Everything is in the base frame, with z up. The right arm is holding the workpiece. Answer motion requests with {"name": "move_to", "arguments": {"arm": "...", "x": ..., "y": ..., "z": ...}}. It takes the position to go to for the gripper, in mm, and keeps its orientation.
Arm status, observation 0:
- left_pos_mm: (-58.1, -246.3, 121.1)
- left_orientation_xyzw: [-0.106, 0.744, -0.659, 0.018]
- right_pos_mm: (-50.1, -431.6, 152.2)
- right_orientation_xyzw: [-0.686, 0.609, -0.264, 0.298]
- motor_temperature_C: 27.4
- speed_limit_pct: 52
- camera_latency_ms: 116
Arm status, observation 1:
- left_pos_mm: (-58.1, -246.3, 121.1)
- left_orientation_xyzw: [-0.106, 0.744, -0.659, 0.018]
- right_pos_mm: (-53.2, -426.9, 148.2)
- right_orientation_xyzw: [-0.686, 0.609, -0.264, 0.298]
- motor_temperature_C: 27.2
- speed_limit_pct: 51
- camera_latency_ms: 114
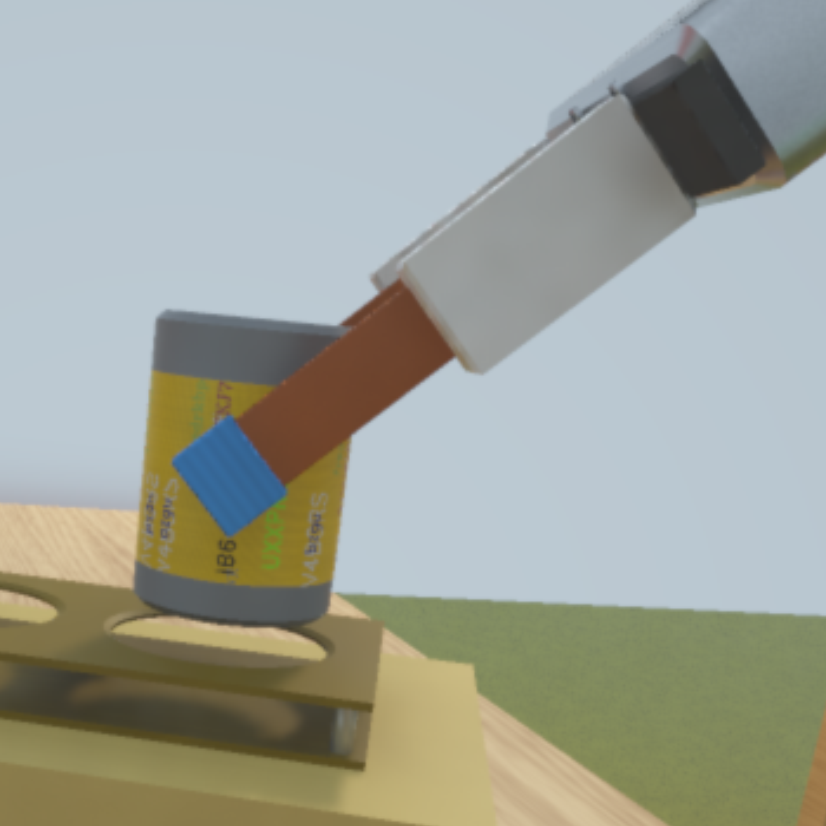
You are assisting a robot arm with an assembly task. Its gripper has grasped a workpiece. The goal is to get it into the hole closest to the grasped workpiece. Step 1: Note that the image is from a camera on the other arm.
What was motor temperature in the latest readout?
27.2 C
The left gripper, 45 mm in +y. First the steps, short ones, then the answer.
Now at (-58.1, -246.3, 121.1)
Move by (0.0, 45.0, 0.0)
x: -58.1 + 0.0 = -58.1
y: -246.3 + 45.0 = -201.3
z: 121.1 + 0.0 = 121.1
Answer: {"name": "move_to", "arguments": {"arm": "left", "x": -58.1, "y": -201.3, "z": 121.1}}
